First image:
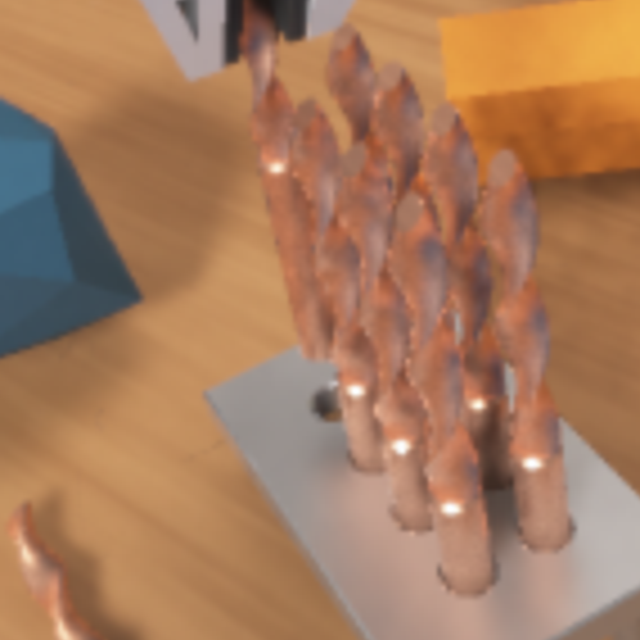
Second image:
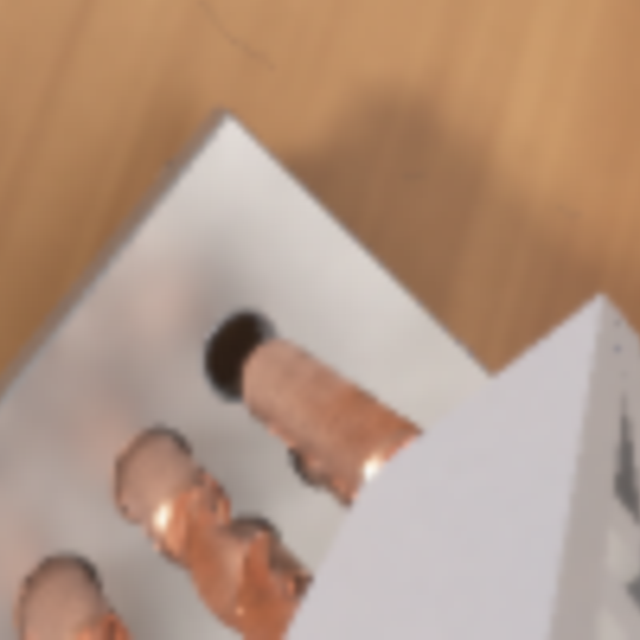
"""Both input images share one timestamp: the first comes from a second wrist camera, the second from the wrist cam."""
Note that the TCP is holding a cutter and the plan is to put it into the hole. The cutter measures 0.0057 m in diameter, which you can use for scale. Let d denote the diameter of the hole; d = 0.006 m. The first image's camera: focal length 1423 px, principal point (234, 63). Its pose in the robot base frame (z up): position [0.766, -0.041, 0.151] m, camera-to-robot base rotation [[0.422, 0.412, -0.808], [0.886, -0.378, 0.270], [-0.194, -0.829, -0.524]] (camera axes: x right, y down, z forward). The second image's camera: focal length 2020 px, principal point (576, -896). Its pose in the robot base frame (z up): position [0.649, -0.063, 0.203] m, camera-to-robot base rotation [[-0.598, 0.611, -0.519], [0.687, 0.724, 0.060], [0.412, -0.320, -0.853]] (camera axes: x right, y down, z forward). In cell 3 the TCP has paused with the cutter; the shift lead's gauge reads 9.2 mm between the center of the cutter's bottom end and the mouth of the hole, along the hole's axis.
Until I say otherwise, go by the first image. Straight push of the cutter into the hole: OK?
Yes. It's lined up and straight, so push it straight in.
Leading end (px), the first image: (323, 348)
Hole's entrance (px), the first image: (334, 401)
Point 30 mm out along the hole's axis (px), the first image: (294, 219)
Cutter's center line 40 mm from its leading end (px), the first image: (264, 82)
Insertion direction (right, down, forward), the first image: [0.19, 0.83, 0.52]
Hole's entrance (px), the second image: (241, 355)
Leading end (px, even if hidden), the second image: (274, 379)
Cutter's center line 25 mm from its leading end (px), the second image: (381, 459)
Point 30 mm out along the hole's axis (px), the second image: (358, 445)
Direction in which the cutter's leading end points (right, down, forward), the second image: [-0.41, 0.32, 0.85]
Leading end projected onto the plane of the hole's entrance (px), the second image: (242, 355)
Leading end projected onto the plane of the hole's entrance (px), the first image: (335, 401)
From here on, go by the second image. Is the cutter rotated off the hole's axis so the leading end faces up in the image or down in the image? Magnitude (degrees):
0°
